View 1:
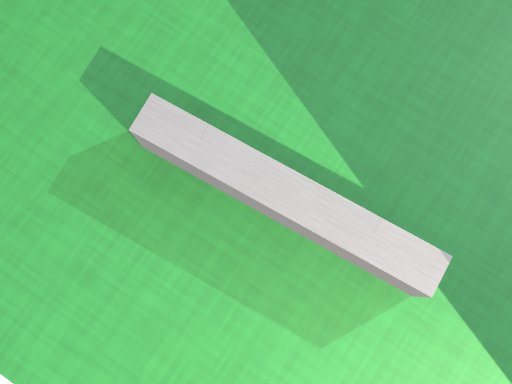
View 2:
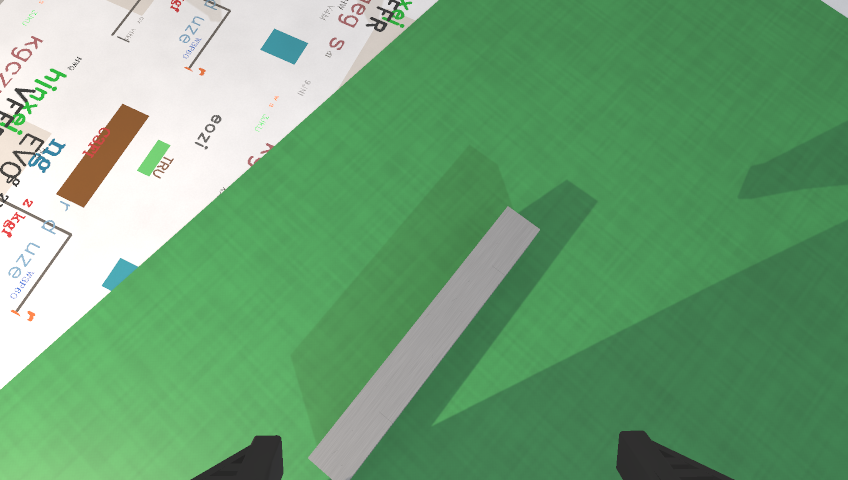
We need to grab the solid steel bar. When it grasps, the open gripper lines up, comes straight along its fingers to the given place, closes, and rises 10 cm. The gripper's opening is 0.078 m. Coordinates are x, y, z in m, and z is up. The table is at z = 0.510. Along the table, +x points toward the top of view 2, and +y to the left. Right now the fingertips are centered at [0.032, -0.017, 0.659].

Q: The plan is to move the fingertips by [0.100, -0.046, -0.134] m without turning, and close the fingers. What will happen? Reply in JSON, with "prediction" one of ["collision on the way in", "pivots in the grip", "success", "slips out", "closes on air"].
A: {"prediction": "slips out"}

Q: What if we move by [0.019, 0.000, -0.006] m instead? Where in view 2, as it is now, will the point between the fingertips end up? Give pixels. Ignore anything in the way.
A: [448, 369]

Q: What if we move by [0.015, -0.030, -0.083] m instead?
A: [512, 396]

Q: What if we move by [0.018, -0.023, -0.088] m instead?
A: [491, 387]

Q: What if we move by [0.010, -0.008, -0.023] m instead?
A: [474, 406]

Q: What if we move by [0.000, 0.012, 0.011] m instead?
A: [398, 455]

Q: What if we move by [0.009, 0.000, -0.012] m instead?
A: [447, 410]
